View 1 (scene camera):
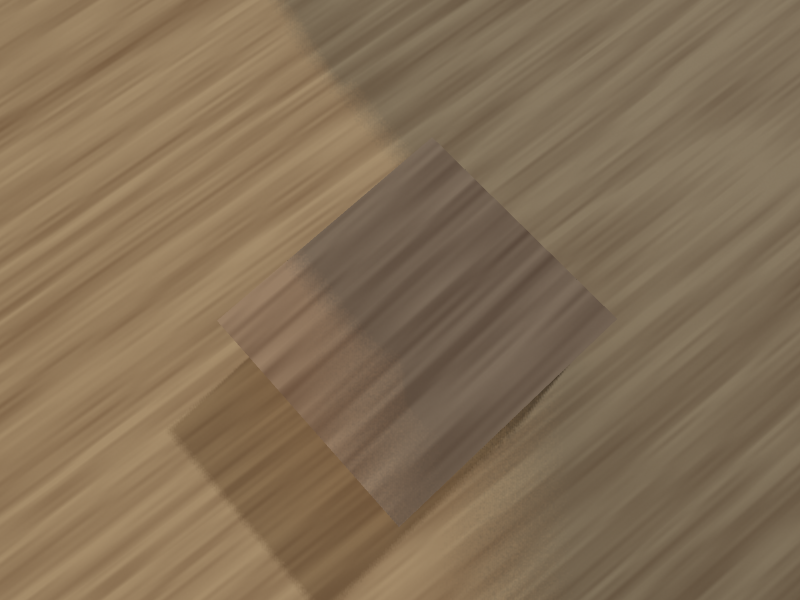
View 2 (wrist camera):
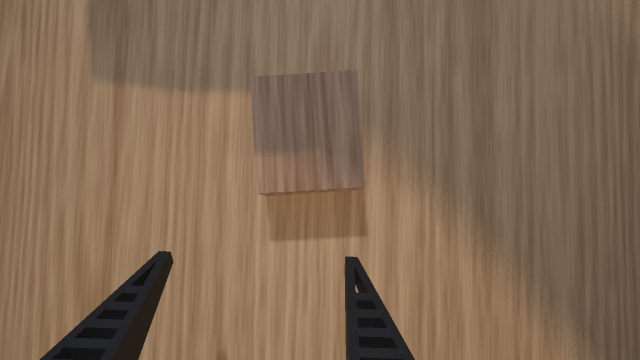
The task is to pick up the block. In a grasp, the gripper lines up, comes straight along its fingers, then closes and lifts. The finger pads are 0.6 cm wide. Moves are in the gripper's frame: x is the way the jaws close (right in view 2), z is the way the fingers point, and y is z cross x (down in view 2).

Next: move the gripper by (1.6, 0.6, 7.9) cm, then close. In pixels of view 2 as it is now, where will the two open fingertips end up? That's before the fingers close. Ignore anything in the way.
(249, 160) and (370, 163)

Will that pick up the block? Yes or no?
Yes

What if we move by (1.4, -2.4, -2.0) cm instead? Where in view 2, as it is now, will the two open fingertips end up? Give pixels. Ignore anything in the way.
(179, 250) and (392, 257)
